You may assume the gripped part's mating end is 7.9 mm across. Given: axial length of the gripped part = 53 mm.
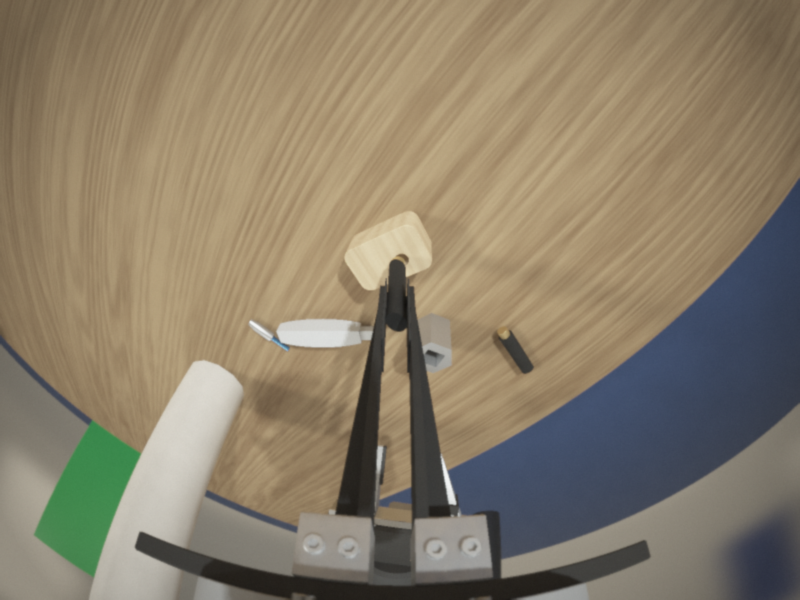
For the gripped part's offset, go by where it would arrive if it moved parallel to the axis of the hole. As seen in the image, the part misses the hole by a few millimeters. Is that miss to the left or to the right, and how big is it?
To the left, 2.1 mm

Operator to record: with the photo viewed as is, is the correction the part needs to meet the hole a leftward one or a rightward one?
Rightward

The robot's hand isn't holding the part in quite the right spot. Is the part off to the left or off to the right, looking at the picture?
It's off to the left.

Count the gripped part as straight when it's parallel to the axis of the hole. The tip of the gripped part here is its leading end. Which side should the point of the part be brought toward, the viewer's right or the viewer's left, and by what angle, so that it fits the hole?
The viewer's right, 4°
